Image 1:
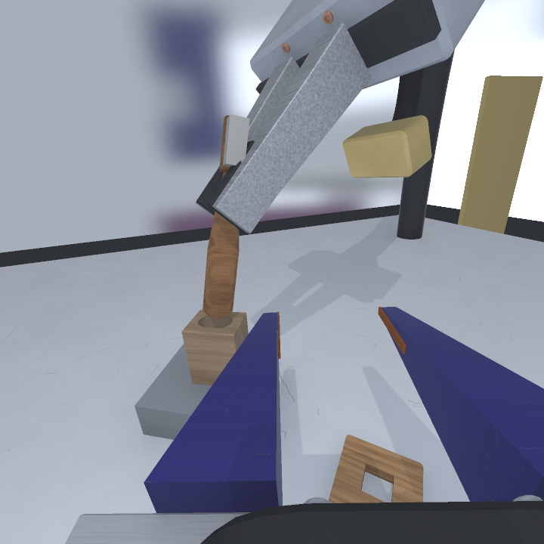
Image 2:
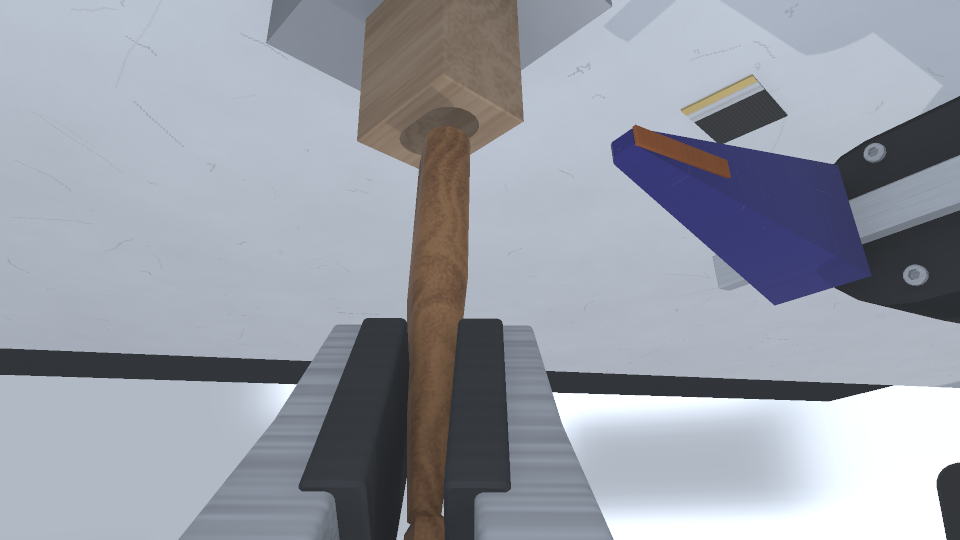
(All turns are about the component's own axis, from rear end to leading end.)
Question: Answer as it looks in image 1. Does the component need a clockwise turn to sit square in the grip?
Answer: No
